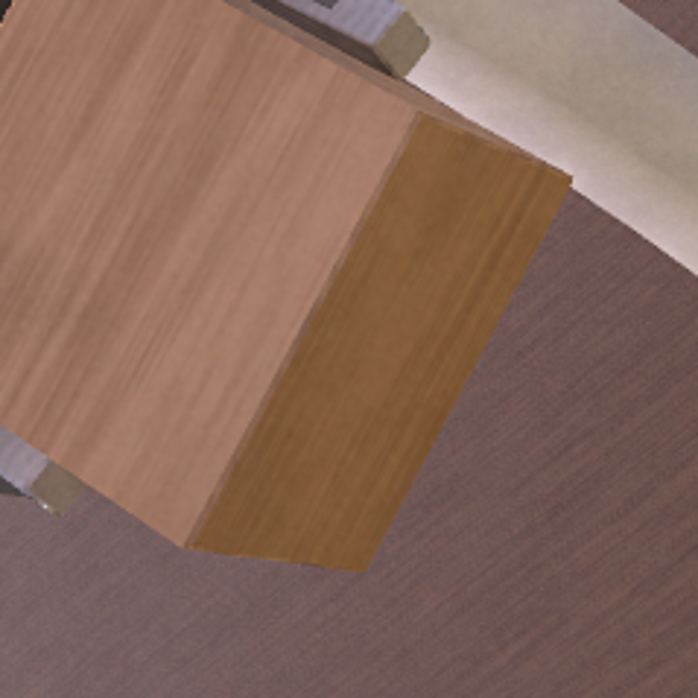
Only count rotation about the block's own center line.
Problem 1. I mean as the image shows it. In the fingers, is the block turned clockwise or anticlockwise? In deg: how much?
anticlockwise, 17 deg

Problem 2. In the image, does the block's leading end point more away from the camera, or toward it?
toward

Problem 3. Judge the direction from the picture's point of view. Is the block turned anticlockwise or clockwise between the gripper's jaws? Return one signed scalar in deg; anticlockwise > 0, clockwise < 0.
17

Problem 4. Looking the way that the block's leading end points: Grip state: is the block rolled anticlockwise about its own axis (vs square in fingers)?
no
